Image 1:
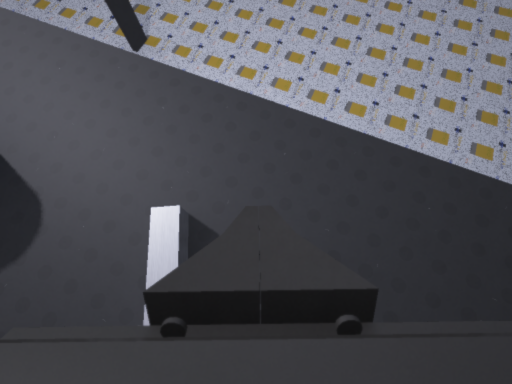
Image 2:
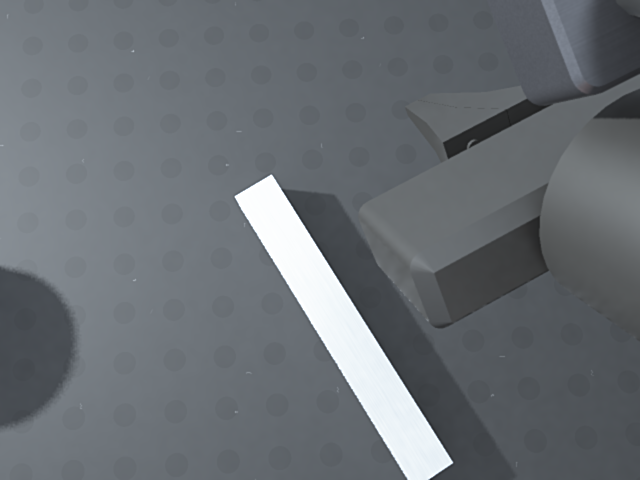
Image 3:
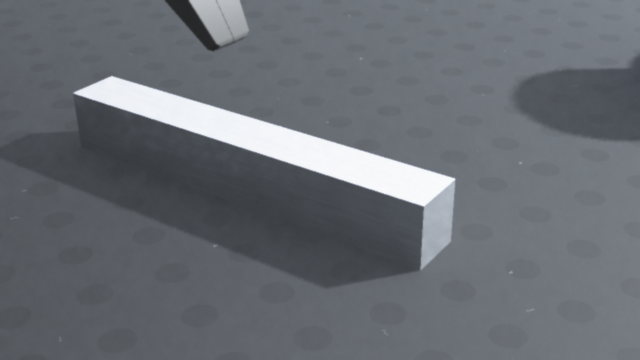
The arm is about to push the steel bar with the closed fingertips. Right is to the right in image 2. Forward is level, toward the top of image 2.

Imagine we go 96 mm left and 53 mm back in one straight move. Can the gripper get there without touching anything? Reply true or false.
true
